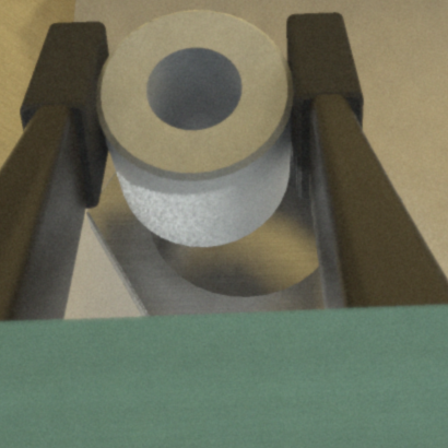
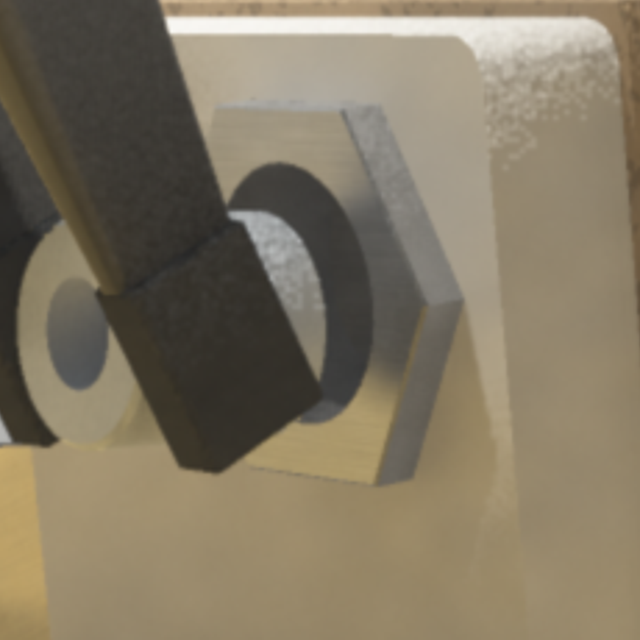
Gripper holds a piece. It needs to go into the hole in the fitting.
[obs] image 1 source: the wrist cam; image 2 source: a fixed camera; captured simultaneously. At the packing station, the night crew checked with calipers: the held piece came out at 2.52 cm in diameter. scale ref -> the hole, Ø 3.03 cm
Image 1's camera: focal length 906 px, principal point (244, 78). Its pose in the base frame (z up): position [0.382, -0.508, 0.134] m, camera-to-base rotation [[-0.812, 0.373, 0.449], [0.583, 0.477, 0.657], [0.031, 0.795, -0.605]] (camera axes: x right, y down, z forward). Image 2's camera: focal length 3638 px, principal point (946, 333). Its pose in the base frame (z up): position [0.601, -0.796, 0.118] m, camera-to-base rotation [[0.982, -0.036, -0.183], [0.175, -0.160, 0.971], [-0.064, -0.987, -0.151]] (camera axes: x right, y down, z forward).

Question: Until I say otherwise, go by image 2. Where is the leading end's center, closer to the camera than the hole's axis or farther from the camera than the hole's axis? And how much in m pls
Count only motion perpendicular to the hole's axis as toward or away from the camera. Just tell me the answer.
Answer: Closer, 0.0053 m
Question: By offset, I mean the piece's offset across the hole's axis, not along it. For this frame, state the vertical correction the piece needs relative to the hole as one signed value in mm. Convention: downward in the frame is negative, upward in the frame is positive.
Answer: +2.7 mm
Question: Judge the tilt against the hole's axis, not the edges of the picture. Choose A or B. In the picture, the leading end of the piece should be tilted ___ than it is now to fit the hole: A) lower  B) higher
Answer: B
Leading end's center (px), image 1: (204, 166)
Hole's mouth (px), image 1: (244, 205)
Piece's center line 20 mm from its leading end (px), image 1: (195, 99)
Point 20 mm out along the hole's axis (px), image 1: (241, 133)
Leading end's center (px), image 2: (258, 324)
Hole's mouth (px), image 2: (292, 293)
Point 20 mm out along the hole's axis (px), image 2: (142, 320)
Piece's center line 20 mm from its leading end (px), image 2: (102, 332)
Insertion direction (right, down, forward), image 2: [0.70, -0.15, 0.70]
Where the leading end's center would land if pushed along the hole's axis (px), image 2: (323, 312)
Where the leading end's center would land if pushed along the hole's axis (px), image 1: (208, 196)
